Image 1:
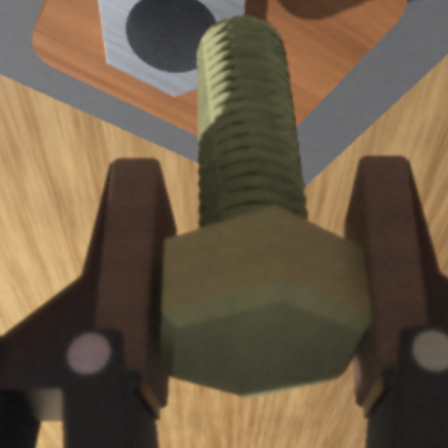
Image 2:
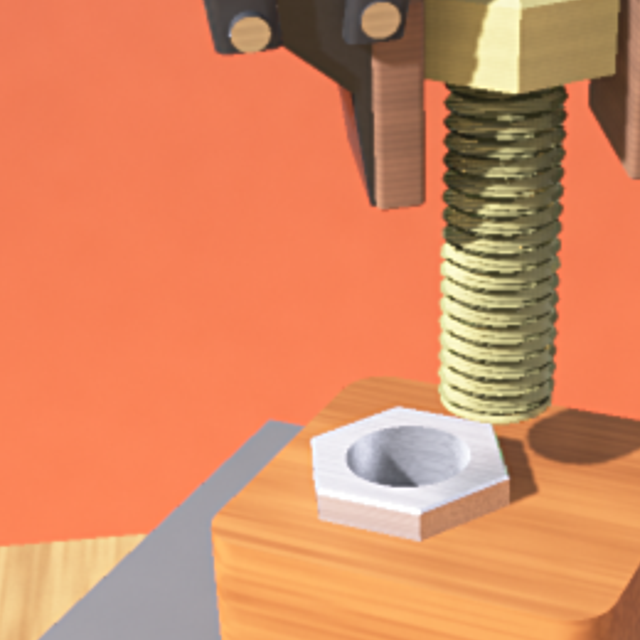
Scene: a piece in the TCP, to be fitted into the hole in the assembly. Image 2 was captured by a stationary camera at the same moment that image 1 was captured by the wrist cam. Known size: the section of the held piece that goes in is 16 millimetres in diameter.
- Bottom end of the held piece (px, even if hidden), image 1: [241, 52]
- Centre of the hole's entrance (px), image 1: [172, 34]
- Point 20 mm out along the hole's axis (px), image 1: [165, 106]
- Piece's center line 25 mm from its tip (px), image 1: [248, 152]
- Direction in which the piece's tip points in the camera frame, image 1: [-0.06, -0.81, 0.59]
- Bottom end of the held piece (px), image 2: [496, 399]
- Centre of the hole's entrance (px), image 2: [407, 455]
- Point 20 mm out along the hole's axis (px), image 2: [402, 324]
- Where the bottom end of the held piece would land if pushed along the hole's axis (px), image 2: [496, 442]
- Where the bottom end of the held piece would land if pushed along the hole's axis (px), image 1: [241, 29]
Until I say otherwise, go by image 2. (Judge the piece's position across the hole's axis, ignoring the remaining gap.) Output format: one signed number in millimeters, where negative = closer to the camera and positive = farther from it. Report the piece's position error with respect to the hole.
3
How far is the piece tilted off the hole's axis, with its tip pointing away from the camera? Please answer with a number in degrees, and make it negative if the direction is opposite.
0
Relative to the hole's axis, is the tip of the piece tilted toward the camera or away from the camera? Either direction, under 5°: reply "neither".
neither
